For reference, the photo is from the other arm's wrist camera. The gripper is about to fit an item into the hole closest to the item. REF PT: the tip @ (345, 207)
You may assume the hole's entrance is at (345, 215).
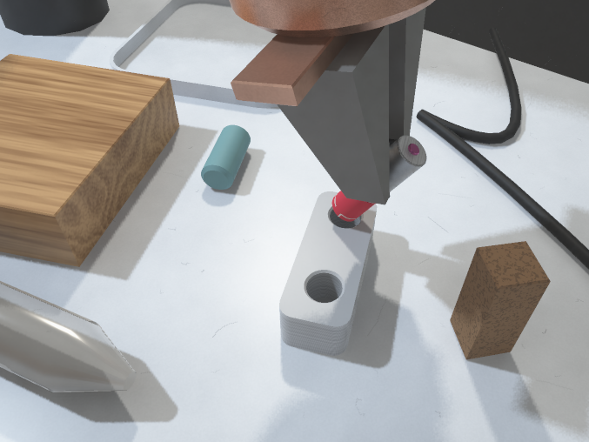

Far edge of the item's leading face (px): (347, 195)
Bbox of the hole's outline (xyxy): [329, 203, 361, 226]
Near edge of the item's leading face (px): (342, 220)
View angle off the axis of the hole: 44°
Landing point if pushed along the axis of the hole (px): (344, 215)
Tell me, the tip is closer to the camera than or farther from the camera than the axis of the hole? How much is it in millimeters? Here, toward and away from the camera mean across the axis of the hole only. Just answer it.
0.6 mm closer
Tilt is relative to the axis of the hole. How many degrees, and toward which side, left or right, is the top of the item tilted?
29 degrees, right
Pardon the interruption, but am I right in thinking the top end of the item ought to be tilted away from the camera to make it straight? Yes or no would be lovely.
Yes
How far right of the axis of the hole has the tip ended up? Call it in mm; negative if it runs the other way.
-0.6
